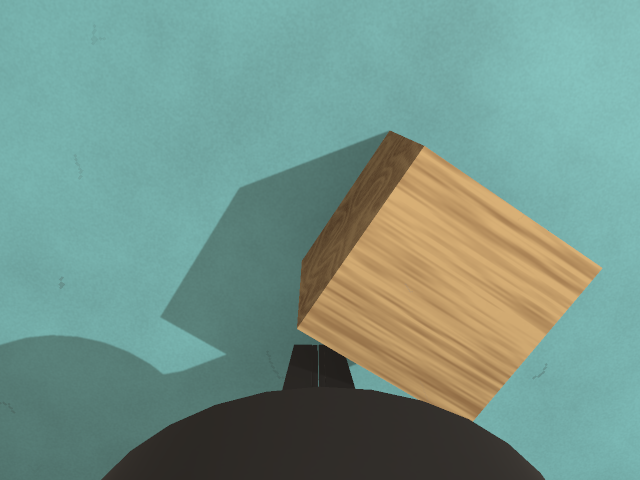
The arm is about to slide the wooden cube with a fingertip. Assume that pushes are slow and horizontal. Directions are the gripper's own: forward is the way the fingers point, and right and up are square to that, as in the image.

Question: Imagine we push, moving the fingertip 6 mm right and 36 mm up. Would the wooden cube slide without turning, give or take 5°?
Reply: No.

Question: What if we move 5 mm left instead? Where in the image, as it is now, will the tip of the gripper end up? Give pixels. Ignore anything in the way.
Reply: [301, 377]
